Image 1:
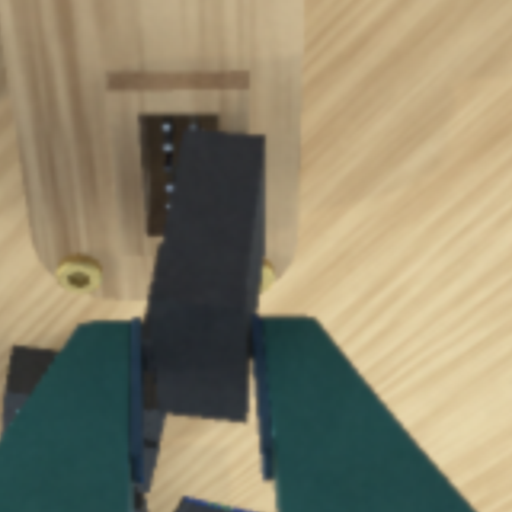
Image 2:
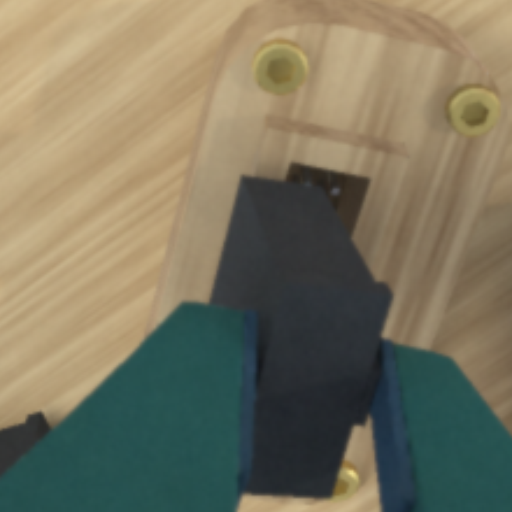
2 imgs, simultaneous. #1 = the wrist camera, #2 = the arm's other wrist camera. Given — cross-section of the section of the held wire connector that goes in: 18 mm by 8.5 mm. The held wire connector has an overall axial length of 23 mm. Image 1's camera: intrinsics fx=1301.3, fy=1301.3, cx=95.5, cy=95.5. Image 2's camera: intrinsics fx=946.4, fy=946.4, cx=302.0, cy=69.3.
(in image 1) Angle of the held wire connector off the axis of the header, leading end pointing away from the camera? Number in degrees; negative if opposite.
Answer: -7
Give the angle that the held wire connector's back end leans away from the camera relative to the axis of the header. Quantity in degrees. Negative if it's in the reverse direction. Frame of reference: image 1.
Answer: 7
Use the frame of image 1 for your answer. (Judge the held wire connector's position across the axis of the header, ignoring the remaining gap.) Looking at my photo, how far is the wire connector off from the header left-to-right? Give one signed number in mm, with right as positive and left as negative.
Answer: +5.0 mm
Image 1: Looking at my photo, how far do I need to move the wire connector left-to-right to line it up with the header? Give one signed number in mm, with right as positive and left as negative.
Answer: -5.0 mm
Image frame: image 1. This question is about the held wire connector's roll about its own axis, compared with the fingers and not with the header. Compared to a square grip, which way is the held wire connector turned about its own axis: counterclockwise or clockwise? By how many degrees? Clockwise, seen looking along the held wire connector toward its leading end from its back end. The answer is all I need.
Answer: counterclockwise, 1°
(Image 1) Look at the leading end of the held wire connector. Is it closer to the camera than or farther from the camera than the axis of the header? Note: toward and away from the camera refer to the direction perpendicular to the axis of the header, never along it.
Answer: closer
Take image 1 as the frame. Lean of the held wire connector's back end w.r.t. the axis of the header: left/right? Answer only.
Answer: left
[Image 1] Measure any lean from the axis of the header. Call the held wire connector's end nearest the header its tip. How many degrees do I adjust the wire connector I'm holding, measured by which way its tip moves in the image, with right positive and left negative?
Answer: -6°
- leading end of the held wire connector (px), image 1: (226, 187)
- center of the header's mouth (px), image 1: (181, 177)
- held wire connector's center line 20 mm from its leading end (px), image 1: (203, 341)
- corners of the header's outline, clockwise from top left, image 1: (137, 114), (219, 113), (222, 236), (146, 236)
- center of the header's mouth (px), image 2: (307, 244)
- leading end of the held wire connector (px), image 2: (260, 259)
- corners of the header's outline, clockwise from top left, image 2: (290, 161), (371, 178), (323, 320), (247, 307)
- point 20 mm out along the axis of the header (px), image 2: (327, 371)
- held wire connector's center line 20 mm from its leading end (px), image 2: (302, 376)
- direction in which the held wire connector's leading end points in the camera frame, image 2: [-0.22, -0.30, 0.93]
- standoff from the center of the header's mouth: 2.9 mm
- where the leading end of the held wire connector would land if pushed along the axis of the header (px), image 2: (259, 244)
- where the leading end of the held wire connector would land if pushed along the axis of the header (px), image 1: (226, 169)
